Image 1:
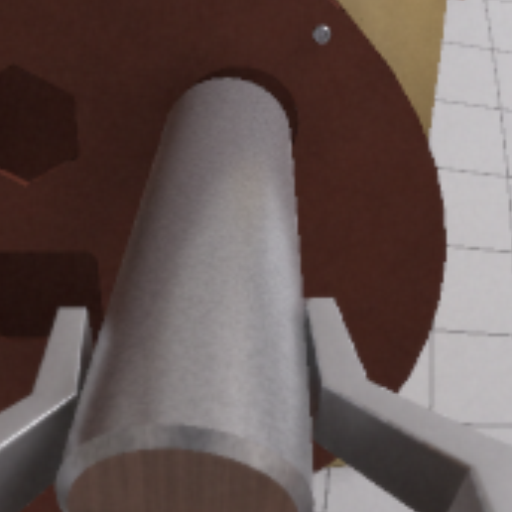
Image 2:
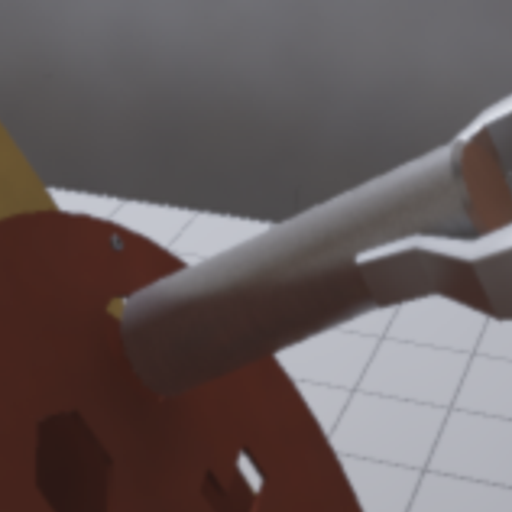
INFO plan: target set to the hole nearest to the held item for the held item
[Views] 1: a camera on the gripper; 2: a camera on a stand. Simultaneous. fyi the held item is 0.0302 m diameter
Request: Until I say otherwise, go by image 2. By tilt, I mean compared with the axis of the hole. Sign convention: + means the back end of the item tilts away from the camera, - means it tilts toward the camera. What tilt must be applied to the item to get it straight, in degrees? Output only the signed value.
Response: +6.6

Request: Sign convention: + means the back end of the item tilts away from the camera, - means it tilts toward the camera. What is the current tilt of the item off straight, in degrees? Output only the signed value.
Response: -6.6

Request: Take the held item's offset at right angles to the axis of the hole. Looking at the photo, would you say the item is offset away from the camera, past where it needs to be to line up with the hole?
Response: No

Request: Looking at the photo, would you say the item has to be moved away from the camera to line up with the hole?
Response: Yes

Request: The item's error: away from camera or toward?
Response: Toward the camera.
